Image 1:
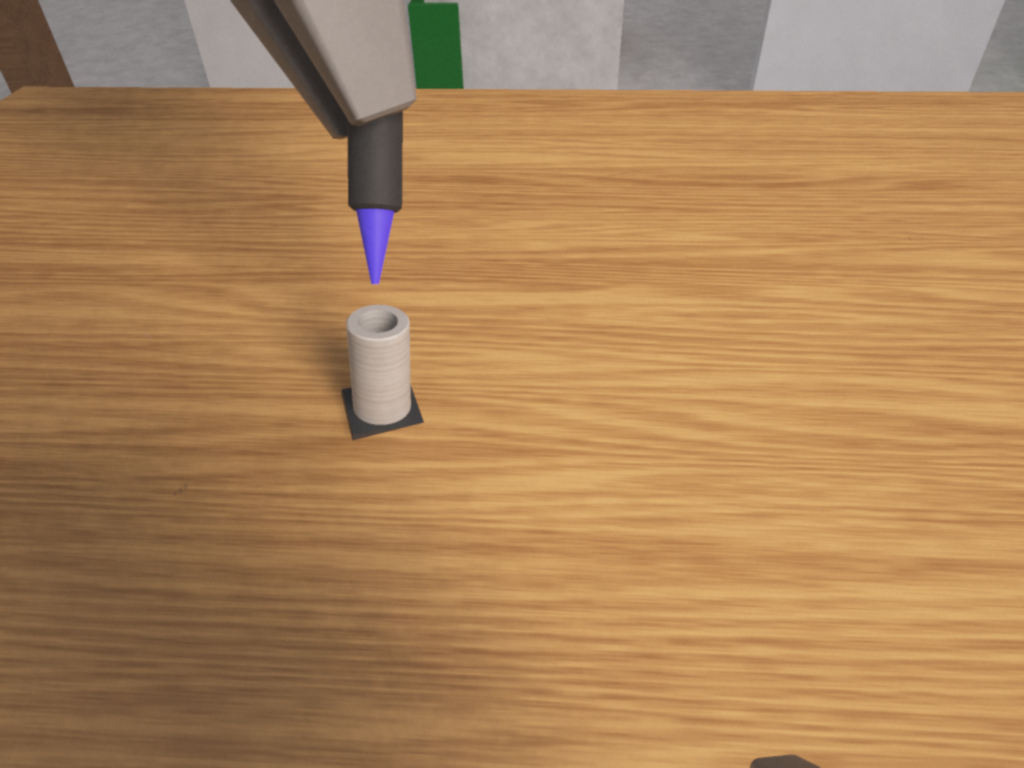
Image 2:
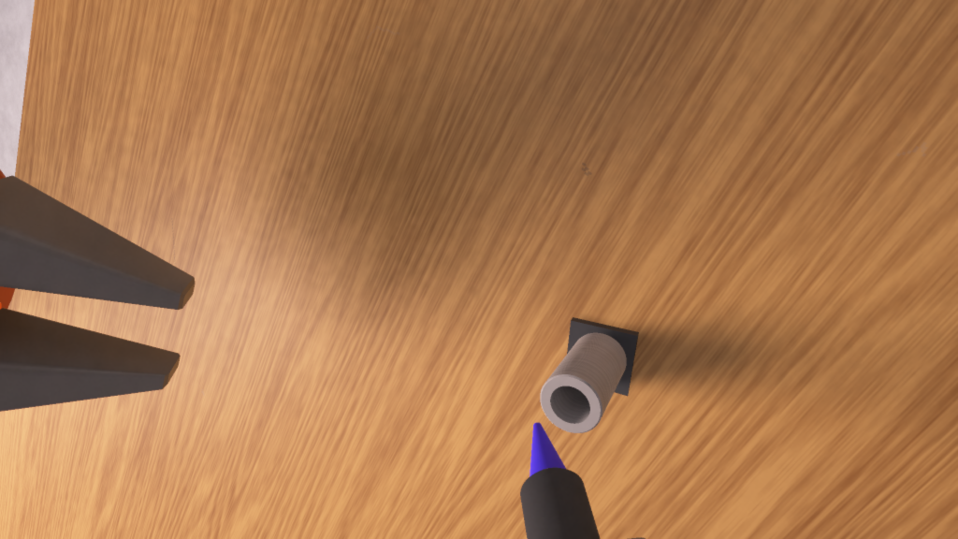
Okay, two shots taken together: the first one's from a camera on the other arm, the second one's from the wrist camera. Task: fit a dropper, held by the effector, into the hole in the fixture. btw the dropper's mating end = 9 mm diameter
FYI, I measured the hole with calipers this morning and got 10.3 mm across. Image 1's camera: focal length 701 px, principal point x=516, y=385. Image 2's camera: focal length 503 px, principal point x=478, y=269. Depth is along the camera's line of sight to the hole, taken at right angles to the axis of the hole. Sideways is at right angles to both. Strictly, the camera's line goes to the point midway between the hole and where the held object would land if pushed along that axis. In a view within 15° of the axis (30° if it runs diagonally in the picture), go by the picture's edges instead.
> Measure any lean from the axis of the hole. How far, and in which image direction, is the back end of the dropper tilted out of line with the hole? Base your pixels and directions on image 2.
31° to the right
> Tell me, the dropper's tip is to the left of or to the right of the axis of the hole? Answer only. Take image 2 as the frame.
Left
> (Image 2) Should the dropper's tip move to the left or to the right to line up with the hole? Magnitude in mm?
Right, 3.7 mm
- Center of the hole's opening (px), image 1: x=378, y=321
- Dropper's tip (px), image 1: x=375, y=284
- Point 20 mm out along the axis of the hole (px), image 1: x=374, y=252
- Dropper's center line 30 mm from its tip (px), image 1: x=375, y=155
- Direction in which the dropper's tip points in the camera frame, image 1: [-0.03, 0.99, 0.14]
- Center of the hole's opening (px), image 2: x=569, y=404
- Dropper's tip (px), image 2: x=537, y=425
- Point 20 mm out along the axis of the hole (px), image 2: x=542, y=449
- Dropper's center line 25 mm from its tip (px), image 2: x=559, y=521
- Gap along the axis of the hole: 13.5 mm
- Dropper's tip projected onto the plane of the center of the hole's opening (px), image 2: x=556, y=397
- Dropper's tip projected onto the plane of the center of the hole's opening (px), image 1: x=377, y=329
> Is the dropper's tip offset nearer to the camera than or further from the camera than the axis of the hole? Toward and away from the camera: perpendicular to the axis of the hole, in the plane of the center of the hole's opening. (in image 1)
Nearer
